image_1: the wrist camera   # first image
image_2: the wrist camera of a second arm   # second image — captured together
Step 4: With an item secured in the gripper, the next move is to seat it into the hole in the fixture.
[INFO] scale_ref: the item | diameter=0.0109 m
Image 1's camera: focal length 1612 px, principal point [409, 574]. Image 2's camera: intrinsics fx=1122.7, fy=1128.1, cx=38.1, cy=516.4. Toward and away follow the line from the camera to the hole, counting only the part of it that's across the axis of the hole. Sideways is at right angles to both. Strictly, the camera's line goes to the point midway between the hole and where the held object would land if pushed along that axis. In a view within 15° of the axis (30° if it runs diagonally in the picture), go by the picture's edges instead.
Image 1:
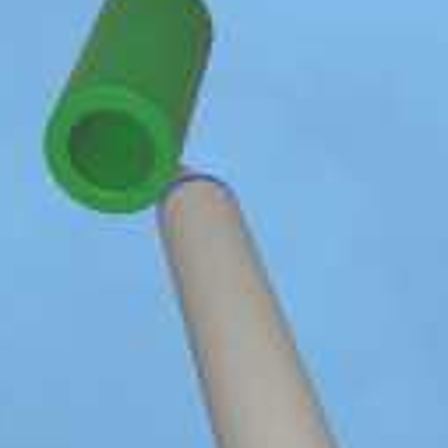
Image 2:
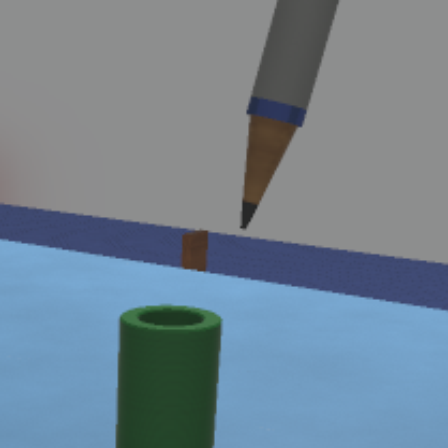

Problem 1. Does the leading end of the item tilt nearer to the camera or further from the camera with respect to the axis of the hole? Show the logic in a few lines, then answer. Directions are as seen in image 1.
Leading end at [182, 168]
50 mm back along its center line: [224, 293]
If it were straight, that would be at [135, 340]
The difference has a component of 67.1 px nearer to the camera
At about 7.43 px/mm, that's 67.1 / 7.43 = 9.0 mm
Its tail end leans asin(9.0 / 50) = 10° that way, so its leading end points further from the camera
=> Further
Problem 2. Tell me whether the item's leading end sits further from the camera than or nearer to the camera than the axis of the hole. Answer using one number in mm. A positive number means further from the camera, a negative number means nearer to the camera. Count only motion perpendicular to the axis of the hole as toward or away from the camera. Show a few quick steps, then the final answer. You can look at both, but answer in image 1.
Image 1: leading end at [182, 168], hole at [110, 153]
Image 2: leading end at [243, 229], hole at [170, 317]
Let g be the gap along the axis, d the offset away from image 1's camera, and s the offset to the right in image 1
s ≈ 10.5 mm
In image 1 it looks -1.9 mm out along the axis: 0.42 g + 0.91 d - 0.04 s = -1.9
In image 2 it looks 17.3 mm out along the axis: 0.97 g - 0.23 d - 0.09 s = 17.3
Solving: g = 16.6 mm, d = -9.3 mm
=> -9.3
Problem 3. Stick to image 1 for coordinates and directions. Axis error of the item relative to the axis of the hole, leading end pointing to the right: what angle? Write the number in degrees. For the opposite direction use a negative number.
-9
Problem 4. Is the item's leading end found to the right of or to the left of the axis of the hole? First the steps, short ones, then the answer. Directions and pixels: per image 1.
Leading end at [182, 168], hole at [110, 153]
Gap along the axis ≈ 16.7 mm
Pushed straight in, it lands at [195, 124]
Its miss has a component of 71.2 px to the right
Scale that way ≈ 6.77 px/mm
Offset = 71.2 / 6.77 = 10.5 mm
=> Right
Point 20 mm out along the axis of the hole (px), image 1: [90, 209]
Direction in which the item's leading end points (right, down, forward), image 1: [-0.21, -0.50, 0.84]
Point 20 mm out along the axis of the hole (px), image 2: [175, 214]
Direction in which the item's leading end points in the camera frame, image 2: [-0.23, 0.92, 0.33]
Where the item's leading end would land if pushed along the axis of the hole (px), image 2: [236, 313]
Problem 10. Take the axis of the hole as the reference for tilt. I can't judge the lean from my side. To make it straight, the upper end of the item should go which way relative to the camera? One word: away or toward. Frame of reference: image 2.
toward
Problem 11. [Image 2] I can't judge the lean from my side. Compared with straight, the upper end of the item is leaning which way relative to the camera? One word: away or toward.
away
